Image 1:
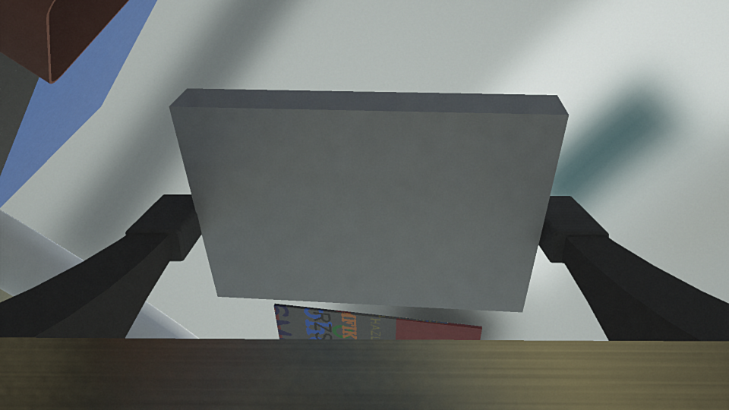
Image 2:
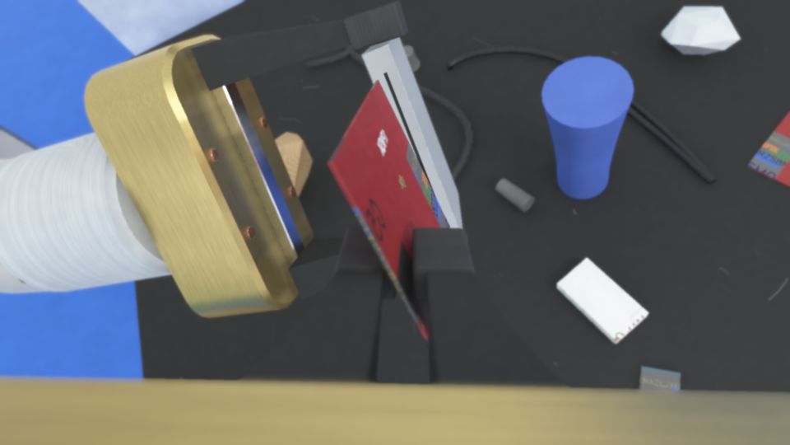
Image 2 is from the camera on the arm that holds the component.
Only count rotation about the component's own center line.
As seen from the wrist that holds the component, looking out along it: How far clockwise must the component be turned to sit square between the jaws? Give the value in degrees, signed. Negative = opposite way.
26.6
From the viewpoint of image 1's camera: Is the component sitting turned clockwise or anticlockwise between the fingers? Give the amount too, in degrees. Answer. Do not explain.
Clockwise, 26.6 deg
